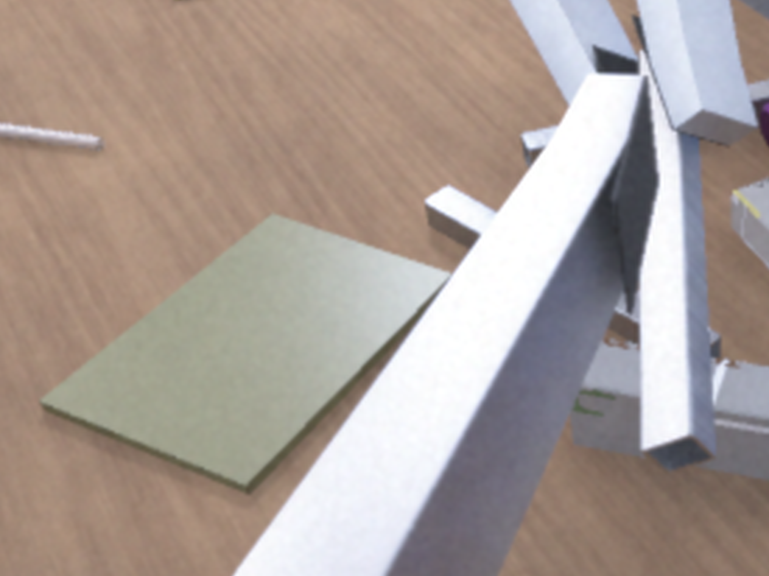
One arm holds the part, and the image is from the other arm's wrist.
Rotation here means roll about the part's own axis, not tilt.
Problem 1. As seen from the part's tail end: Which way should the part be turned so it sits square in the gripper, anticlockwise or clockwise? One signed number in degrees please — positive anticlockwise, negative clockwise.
-17
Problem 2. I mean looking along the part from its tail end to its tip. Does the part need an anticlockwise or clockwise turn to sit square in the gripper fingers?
Clockwise
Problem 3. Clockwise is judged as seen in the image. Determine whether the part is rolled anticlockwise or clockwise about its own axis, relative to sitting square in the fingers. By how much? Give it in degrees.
Clockwise, 17°
